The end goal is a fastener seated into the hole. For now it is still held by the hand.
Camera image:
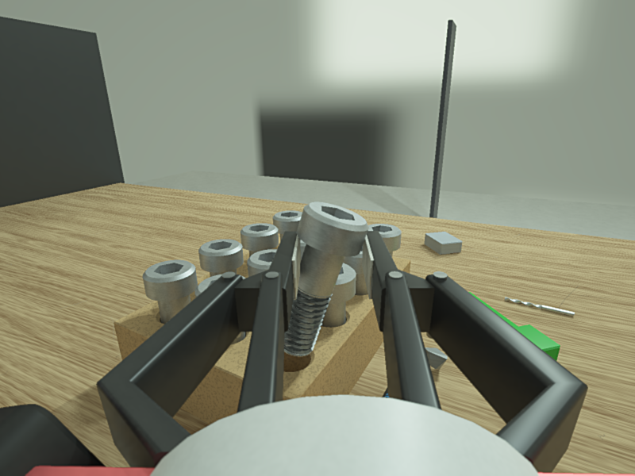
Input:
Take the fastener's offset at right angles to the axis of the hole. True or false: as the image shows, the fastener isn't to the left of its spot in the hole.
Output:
True
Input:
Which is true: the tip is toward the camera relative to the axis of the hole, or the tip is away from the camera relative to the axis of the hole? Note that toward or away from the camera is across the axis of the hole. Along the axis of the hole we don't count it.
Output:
Toward
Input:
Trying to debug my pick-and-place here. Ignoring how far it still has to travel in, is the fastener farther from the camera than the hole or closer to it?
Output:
Closer
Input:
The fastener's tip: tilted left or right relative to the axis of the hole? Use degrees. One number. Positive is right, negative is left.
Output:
-17.2
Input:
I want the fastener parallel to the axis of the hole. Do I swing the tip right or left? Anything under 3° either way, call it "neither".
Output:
Right
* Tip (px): [294, 344]
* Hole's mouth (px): [291, 356]
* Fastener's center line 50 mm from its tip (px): [322, 259]
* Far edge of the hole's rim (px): [291, 344]
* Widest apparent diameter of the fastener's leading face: 35 px
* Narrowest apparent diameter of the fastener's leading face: 21 px
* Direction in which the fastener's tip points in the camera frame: [-0.29, 0.90, 0.32]
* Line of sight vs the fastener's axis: 54.5°
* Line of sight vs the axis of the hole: 52.3°
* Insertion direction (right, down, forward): [0.01, 0.94, 0.33]
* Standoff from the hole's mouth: 9.9 mm
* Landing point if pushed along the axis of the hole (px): [295, 360]
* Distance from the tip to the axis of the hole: 4.1 mm
